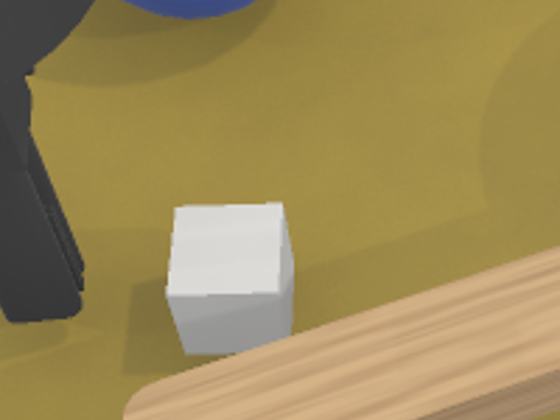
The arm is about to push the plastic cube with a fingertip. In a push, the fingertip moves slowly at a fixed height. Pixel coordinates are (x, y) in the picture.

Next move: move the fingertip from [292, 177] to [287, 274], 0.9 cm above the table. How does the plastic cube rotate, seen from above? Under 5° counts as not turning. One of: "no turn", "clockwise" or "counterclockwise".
clockwise
